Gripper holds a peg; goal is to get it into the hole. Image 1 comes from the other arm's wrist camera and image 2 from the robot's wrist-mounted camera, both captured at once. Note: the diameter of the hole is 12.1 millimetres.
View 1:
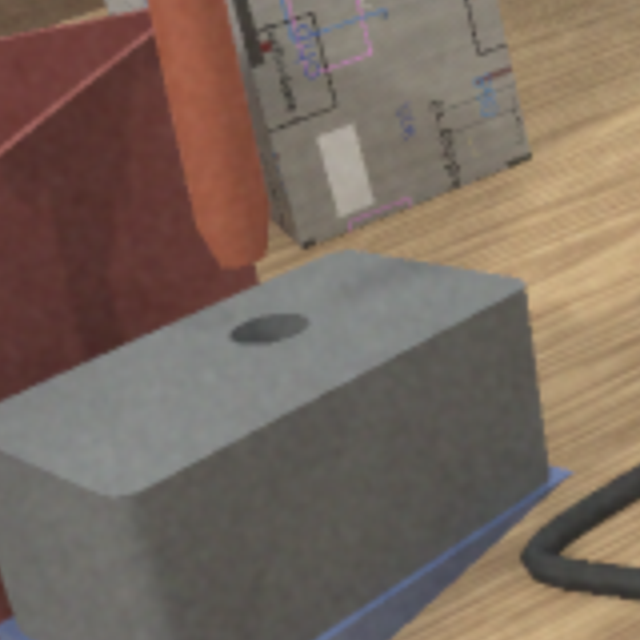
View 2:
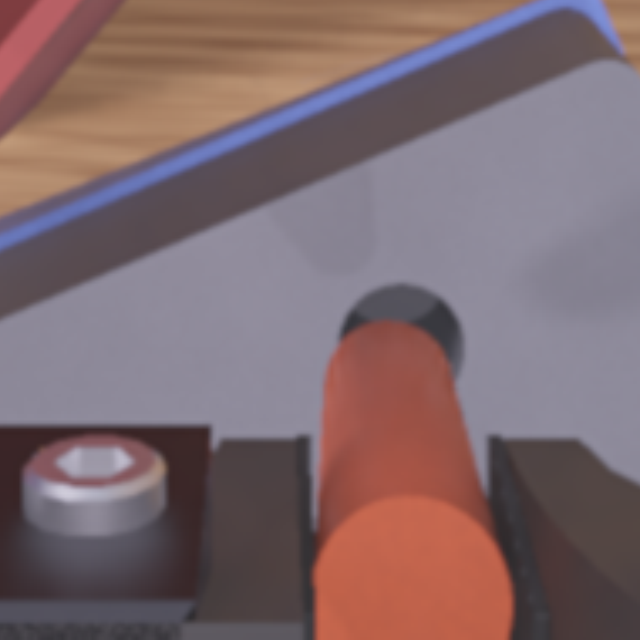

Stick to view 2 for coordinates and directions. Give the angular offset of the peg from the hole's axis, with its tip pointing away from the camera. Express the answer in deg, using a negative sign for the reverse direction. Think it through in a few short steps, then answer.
If it were straight, the peg would be seen about 19° from end-on
It's seen about 10° from end-on
Its back end leans 19 - 10 = 9° toward the camera, so its tip points away from the camera
Final answer: 9
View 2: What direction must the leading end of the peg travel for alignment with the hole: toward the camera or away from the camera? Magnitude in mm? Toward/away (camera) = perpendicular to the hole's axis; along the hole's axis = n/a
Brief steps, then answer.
View 2: tip at (387, 373), hole at (401, 347)
View 1: tip at (243, 262), hole at (269, 328)
Let g be the gap along the axis, d the offset away from view 2's camera, and s the offset to the right in view 2
s ≈ -1.6 mm
In view 2 it looks 2.0 mm out along the axis: 0.32 g + 0.95 d + 0.01 s = 2.0
In view 1 it looks 10.2 mm out along the axis: 0.94 g - 0.32 d + 0.11 s = 10.2
Solving: g = 10.6 mm, d = -1.4 mm
Final answer: Away, 1.4 mm
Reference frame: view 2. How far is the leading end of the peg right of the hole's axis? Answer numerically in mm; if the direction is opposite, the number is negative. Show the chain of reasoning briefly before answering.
Tip at (387, 373), hole at (401, 347)
Gap along the axis ≈ 10.6 mm
Pushed straight in, it lands at (383, 334)
Its miss has a component of 16.5 px left
Scale that way ≈ 10.55 px/mm
Offset = 16.5 / 10.55 = 1.6 mm
Final answer: -1.6
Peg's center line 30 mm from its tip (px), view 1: (198, 58)
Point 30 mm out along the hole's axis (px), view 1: (234, 130)
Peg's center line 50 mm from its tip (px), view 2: (402, 522)
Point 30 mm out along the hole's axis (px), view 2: (416, 474)
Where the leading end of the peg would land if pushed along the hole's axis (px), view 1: (256, 329)
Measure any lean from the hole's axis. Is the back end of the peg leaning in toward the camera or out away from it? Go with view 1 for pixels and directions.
away
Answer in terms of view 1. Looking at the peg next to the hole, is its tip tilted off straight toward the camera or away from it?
Its tip is tilted off toward the camera.
